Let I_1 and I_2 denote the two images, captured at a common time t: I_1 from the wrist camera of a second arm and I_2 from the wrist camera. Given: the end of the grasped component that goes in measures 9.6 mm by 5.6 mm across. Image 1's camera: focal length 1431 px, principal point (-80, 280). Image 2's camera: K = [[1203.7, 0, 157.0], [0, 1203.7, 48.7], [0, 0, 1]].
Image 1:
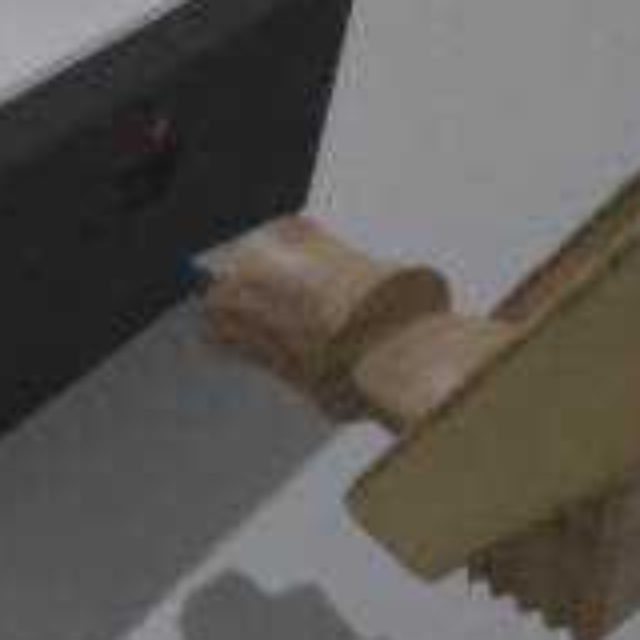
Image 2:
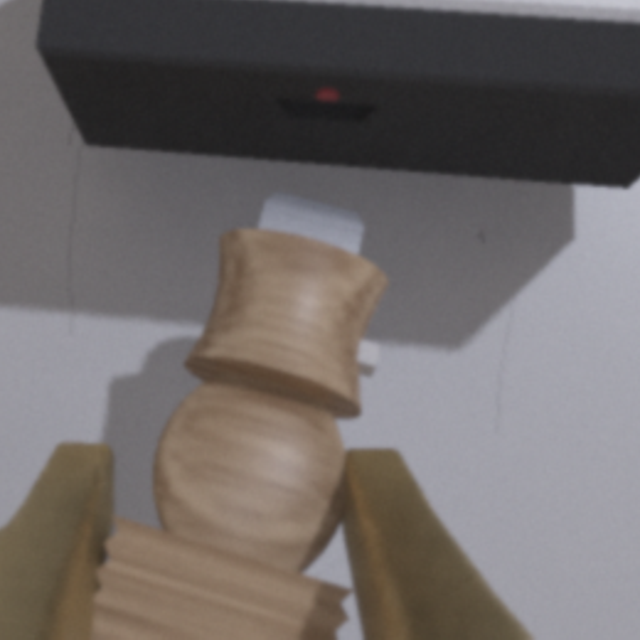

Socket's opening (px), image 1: (148, 185)
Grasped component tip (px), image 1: (219, 267)
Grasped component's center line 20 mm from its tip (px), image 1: (406, 355)
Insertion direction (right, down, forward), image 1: [-0.72, -0.44, 0.53]
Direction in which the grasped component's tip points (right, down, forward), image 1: [-0.59, -0.36, 0.72]
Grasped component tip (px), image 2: (314, 211)
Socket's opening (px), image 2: (324, 112)
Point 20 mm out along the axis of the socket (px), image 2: (312, 320)
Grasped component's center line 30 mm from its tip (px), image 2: (238, 523)
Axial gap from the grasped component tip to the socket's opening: 8.8 mm
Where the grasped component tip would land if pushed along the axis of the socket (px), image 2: (320, 125)
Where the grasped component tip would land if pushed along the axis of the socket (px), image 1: (141, 226)
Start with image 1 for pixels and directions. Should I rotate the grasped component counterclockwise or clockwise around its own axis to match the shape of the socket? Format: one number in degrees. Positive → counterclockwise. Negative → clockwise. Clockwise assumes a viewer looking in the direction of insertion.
2.1
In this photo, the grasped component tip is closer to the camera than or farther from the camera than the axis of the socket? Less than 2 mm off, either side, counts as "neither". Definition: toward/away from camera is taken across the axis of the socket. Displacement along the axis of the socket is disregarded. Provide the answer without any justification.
Farther
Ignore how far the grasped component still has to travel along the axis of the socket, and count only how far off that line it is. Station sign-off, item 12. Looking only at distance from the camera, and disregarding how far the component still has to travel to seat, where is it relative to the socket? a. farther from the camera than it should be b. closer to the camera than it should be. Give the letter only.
a
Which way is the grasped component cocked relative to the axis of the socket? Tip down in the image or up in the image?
Down
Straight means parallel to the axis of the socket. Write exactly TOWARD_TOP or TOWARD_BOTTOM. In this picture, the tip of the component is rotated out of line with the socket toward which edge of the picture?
TOWARD_BOTTOM
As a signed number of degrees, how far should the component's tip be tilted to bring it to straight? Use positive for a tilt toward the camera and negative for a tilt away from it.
+14.0°
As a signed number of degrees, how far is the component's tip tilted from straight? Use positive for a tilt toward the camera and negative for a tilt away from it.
-14.0°
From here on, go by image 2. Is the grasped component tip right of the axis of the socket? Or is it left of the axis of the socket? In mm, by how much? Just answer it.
Left, 0.4 mm
